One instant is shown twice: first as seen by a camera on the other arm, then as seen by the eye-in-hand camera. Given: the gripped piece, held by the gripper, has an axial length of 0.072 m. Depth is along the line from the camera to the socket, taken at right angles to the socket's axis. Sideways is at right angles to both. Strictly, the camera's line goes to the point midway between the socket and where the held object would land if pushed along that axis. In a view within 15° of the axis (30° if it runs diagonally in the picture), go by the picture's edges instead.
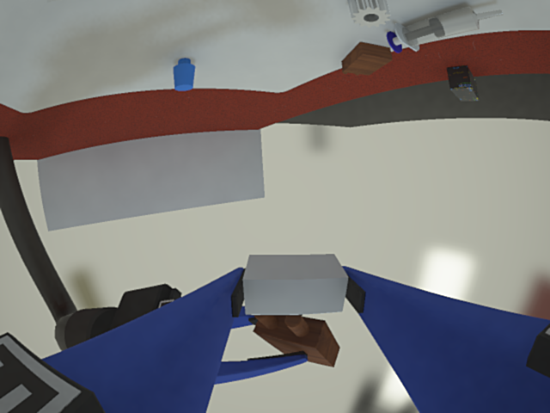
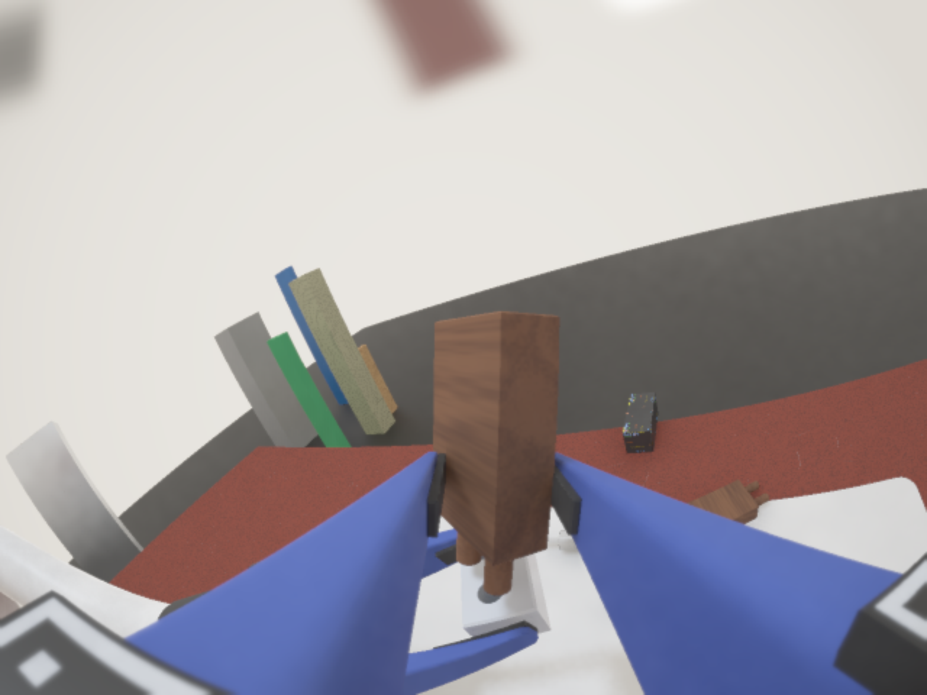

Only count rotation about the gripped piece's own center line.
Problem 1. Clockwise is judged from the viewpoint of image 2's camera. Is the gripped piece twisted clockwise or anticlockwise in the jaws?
Anticlockwise
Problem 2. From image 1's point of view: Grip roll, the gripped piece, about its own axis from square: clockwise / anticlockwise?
Clockwise
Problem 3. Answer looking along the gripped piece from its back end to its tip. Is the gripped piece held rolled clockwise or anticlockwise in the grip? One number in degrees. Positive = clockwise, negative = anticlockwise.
-26
